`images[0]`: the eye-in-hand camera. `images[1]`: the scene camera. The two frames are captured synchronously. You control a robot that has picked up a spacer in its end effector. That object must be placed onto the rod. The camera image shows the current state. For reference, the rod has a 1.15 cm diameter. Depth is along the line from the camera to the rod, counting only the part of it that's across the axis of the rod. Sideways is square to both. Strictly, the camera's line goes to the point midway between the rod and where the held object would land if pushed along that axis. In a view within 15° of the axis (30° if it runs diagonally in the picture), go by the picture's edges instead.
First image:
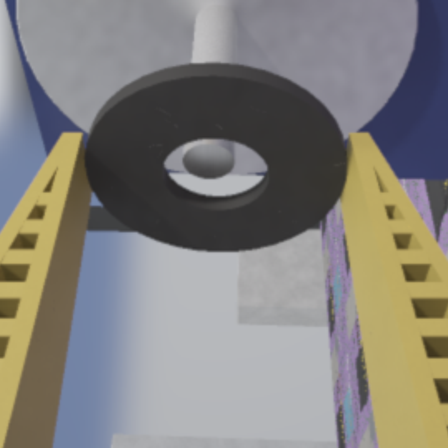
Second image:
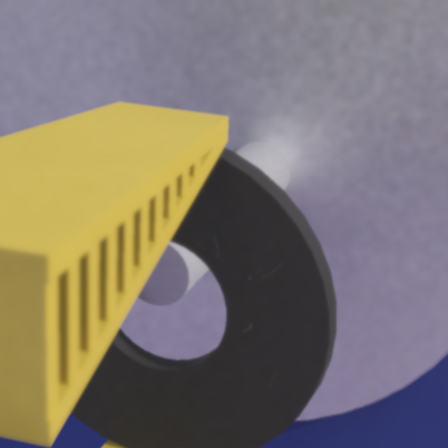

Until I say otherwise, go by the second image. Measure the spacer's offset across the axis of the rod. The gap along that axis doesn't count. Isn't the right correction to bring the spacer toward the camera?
No
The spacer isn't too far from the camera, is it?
No, it isn't.
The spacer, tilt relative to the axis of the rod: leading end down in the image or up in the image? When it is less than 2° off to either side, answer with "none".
none
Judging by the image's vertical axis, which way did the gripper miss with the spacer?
Down
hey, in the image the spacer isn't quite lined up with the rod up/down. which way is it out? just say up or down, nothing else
down
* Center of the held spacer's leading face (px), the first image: x=216, y=162
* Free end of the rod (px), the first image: x=208, y=162
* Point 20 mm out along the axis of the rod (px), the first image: x=204, y=235
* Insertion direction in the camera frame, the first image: [0.04, -0.74, 0.67]
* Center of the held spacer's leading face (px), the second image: x=168, y=295
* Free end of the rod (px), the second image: x=155, y=272
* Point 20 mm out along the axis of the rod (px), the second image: x=103, y=322
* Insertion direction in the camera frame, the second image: [0.43, -0.36, 0.83]
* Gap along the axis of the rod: 3.3 mm
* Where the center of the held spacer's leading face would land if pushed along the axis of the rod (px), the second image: x=176, y=287
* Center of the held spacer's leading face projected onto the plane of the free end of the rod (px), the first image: x=216, y=150
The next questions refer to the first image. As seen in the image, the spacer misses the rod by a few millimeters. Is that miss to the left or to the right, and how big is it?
To the right, 1.6 mm
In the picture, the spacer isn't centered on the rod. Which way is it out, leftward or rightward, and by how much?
Rightward, 1.6 mm
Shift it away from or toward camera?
Away
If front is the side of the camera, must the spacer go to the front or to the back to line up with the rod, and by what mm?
To the back, 3.7 mm.
